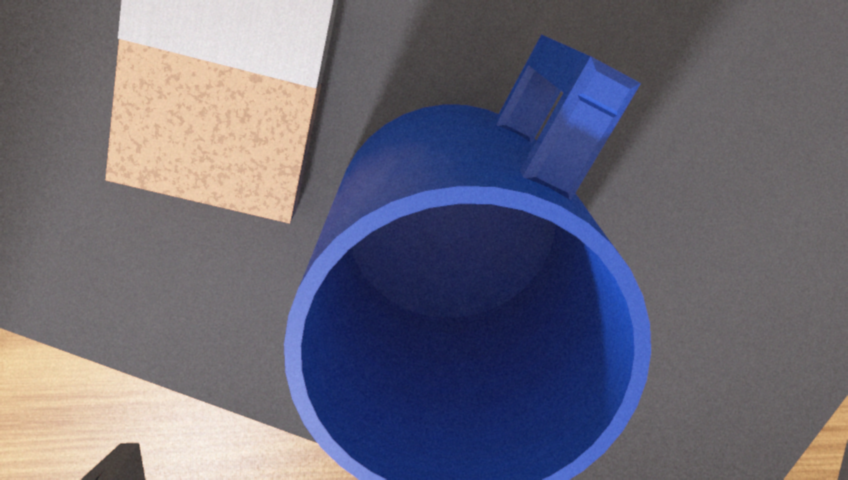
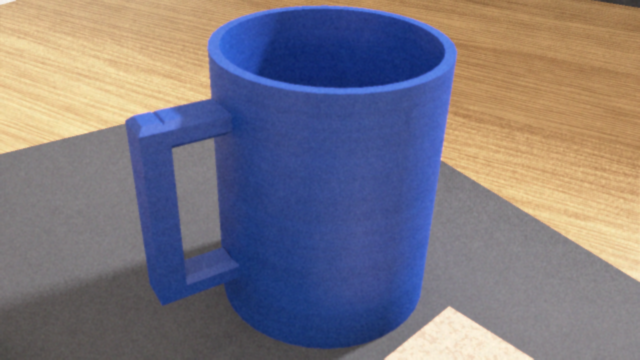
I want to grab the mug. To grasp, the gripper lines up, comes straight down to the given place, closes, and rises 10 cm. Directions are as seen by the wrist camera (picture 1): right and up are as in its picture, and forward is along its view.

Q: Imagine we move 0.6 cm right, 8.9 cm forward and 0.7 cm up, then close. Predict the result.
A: It's held firmly, and lifts cleanly.

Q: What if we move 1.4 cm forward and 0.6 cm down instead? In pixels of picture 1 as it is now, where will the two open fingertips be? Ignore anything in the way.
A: (178, 471) and (790, 468)

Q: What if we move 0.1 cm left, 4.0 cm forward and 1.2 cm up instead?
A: (219, 342) and (719, 340)

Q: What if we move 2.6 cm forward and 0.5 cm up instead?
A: (201, 388) and (755, 385)

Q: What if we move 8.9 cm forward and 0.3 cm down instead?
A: (274, 370) and (645, 369)

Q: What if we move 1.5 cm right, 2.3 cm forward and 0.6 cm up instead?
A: (277, 390) and (845, 387)

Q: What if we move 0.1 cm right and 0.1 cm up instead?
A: (149, 458) and (847, 455)

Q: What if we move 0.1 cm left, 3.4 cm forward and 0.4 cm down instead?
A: (210, 430) and (733, 427)
